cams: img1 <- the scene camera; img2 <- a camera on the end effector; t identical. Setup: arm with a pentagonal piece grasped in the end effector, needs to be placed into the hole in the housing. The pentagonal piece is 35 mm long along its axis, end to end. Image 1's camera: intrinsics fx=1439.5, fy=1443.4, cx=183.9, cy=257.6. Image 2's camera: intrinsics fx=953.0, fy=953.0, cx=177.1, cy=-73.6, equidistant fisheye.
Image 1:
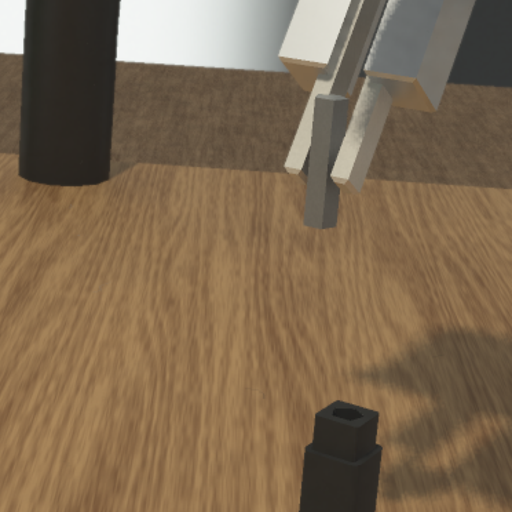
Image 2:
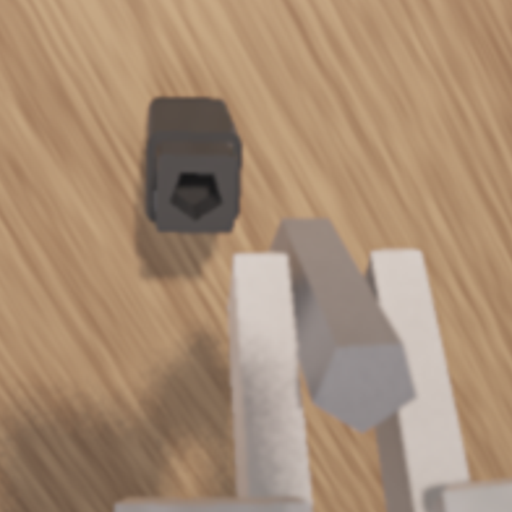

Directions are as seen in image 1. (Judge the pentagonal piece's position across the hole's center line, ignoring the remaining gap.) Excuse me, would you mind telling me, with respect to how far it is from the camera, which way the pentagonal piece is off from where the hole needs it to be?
Too near the camera

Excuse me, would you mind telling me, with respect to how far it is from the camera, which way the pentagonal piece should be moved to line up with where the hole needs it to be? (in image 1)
Farther from the camera

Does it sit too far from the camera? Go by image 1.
No.

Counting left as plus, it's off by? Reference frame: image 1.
13.0 mm

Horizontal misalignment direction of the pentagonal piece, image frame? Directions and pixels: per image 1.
left

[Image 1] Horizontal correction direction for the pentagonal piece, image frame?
right
